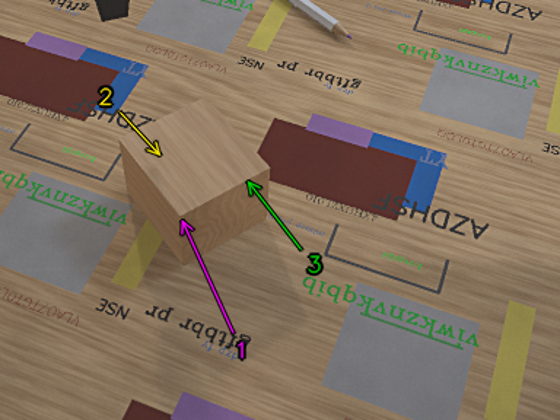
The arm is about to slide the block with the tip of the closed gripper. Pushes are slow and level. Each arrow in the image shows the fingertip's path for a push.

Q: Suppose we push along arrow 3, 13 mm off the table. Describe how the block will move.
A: It slides, and turns counterclockwise by about 30° (seen from above).
